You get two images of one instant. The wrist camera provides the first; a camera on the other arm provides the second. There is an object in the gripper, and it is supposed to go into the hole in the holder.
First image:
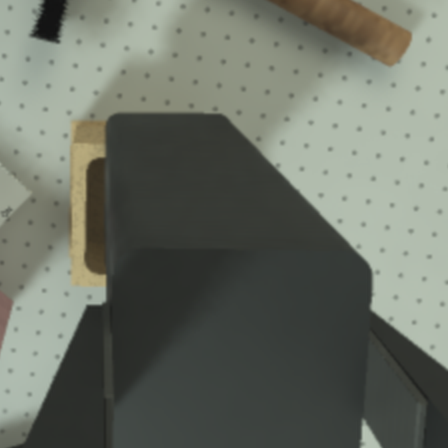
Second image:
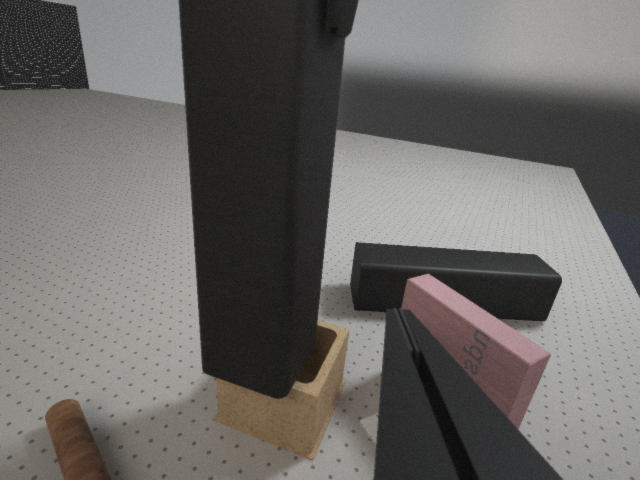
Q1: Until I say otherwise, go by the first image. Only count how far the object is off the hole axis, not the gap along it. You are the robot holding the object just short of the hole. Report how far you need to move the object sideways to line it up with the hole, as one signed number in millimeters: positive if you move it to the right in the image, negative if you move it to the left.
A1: -6.2 mm

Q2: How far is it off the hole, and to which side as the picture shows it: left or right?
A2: 6.2 mm to the right

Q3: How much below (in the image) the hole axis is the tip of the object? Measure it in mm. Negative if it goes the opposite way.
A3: -16.4

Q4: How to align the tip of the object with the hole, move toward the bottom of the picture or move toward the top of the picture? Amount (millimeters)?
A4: down, 16.4 mm

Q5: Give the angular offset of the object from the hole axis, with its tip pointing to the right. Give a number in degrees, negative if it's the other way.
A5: 0
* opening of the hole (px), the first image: (146, 217)
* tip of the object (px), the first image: (166, 173)
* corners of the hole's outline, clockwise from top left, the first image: (86, 156), (210, 159), (205, 277), (84, 274)
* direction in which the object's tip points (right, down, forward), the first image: [0.05, -0.19, 0.98]
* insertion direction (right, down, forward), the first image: [0.05, -0.19, 0.98]
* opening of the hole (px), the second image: (287, 343)
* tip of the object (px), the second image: (261, 354)
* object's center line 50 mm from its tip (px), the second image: (264, 260)
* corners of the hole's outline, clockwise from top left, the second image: (269, 310), (339, 331), (311, 386), (229, 357)
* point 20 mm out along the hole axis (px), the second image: (289, 311)
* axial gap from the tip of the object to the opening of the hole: 4.0 mm
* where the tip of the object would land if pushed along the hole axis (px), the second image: (261, 361)
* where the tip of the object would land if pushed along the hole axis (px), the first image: (165, 171)

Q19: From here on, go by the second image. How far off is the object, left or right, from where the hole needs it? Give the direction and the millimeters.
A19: 12.3 mm left
